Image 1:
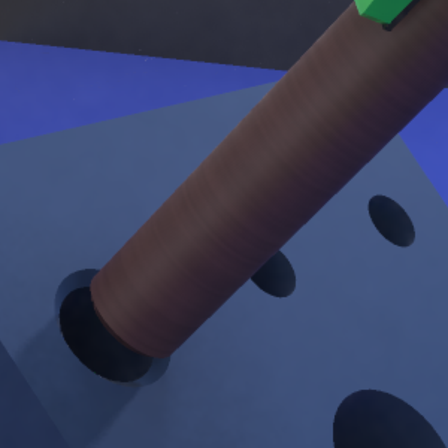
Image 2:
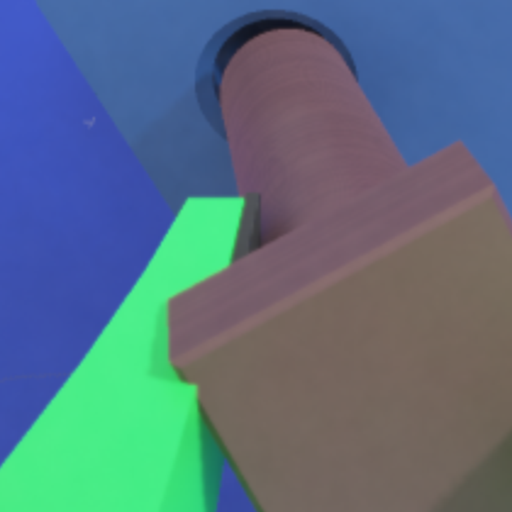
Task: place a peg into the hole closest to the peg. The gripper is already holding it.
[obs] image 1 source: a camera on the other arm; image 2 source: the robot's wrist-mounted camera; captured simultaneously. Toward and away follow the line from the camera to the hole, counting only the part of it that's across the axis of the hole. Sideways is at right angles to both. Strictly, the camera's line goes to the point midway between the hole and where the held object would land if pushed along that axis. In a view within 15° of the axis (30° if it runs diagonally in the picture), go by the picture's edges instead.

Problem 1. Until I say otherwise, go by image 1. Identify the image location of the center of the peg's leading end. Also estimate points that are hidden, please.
(127, 321)
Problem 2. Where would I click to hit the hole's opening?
(114, 327)
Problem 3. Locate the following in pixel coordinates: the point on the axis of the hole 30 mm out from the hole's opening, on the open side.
(234, 208)
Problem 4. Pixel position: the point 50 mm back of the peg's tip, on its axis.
(372, 71)
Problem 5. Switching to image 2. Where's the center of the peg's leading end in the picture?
(285, 90)
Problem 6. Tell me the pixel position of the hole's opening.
(276, 85)
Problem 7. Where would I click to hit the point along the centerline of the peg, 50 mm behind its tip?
(340, 230)
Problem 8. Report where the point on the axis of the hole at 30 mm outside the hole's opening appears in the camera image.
(250, 211)
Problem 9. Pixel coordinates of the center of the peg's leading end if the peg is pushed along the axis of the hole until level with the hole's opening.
(286, 84)
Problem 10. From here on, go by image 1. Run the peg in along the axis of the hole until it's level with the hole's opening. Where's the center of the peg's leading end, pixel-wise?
(121, 327)
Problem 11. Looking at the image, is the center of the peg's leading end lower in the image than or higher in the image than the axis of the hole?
Lower
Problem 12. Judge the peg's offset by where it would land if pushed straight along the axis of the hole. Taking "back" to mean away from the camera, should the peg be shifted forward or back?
forward
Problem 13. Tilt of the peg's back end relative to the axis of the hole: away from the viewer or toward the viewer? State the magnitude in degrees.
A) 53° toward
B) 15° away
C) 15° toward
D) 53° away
B
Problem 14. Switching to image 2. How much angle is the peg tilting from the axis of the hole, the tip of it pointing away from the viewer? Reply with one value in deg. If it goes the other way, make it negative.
13
